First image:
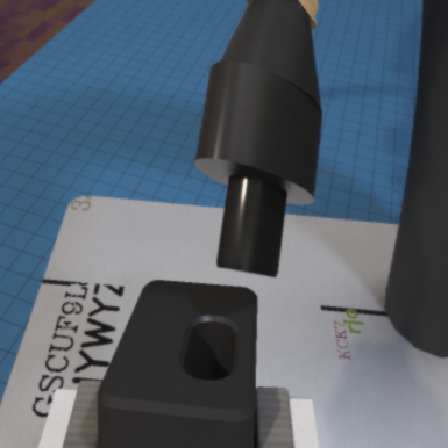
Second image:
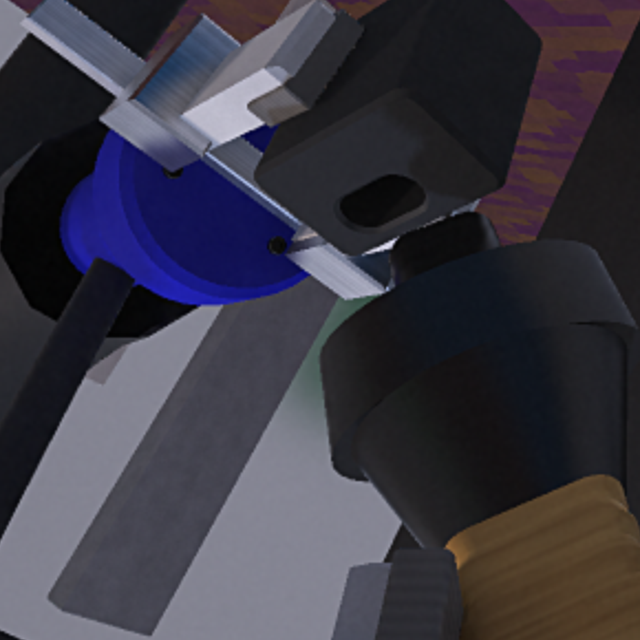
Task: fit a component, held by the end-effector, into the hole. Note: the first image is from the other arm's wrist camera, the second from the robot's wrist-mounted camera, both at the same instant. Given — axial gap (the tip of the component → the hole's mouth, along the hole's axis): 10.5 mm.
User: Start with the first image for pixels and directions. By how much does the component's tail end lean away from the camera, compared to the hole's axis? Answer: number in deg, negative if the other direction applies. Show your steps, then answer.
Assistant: If it were straight, the component would be seen about 63° from end-on
It's seen about 91° from end-on
Its tail end leans 91 - 63 = 28° further from the camera, so its leading end points nearer to the camera
=> 28

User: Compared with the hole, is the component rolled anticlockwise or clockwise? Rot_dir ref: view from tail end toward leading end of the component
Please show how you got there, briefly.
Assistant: Across its leading end, its midline runs from [229, 269] to [265, 275]
Matched to the hole, that would run from [227, 269] to [267, 276]
So it's rolled about 27° clockwise
=> clockwise

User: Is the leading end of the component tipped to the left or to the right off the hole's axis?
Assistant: left

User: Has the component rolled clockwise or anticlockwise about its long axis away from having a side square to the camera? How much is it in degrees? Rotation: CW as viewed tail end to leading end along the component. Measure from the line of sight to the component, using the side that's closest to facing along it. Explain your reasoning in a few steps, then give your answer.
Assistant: Across its leading end, its midline runs from [229, 269] to [265, 275]
Square to the camera, that would run from [227, 269] to [267, 276]
So it's rolled about 26° clockwise
=> clockwise, 26°

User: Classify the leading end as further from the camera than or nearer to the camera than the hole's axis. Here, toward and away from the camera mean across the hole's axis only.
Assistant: further

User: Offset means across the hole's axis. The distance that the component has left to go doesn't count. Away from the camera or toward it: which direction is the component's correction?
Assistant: Toward the camera.
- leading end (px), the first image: [247, 272]
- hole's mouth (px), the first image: [210, 344]
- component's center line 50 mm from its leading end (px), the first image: [272, 80]
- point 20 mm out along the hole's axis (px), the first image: [213, 260]
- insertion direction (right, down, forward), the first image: [-0.02, 0.98, 0.19]
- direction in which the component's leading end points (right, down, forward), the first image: [-0.16, 0.95, -0.28]
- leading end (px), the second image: [441, 241]
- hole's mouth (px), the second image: [380, 205]
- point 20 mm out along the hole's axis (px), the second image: [350, 282]
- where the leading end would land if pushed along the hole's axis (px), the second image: [453, 202]
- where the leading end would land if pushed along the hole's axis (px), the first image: [245, 312]
